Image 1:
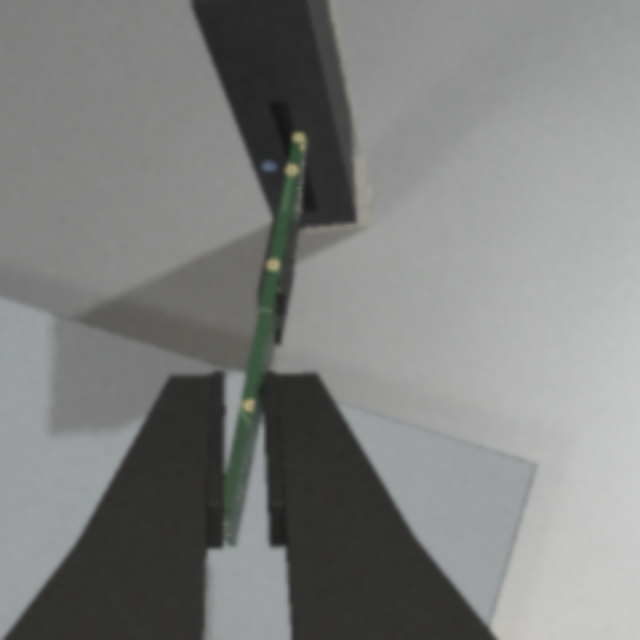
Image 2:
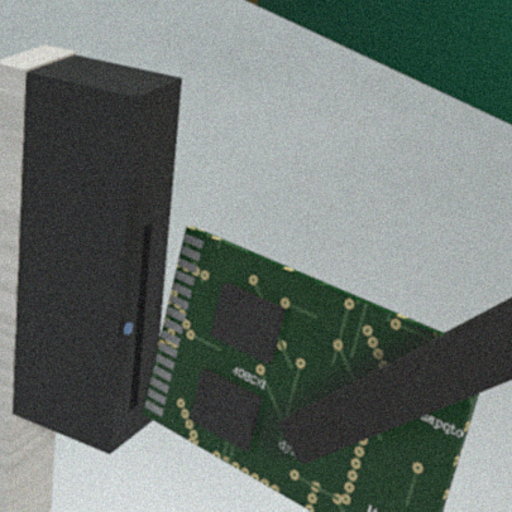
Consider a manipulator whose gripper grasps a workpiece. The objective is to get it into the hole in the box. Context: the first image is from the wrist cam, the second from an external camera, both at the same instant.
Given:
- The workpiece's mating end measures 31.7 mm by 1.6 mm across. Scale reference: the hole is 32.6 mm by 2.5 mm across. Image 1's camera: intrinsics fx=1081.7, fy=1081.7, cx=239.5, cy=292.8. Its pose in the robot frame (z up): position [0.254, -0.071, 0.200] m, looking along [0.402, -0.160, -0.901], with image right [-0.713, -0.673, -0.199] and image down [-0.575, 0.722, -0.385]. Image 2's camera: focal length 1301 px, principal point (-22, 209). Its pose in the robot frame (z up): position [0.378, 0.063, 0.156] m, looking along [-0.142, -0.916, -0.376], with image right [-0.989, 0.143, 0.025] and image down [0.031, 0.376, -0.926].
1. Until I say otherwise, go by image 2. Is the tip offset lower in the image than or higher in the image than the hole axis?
higher
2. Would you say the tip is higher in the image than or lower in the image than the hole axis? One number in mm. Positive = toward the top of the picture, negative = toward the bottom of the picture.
+1.0
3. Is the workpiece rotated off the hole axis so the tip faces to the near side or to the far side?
far side
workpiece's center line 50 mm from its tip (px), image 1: (228, 528)
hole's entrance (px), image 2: (140, 319)
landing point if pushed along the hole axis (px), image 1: (295, 158)
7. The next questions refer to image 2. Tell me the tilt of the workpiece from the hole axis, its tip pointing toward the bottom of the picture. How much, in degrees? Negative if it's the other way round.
-7
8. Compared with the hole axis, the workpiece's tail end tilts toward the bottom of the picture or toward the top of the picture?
down
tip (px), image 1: (296, 185)
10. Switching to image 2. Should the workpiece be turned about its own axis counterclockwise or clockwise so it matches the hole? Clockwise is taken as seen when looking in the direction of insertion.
counterclockwise
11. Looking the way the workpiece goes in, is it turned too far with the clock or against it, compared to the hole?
With it
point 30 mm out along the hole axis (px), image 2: (318, 379)
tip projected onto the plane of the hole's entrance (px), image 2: (141, 312)
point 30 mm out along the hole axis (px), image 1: (303, 353)
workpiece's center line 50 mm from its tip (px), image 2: (453, 465)
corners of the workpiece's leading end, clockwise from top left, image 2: (185, 226), (191, 225), (147, 412), (141, 413)
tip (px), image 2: (166, 321)
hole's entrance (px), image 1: (296, 162)
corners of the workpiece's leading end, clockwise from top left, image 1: (294, 131), (306, 133), (297, 230), (287, 228)
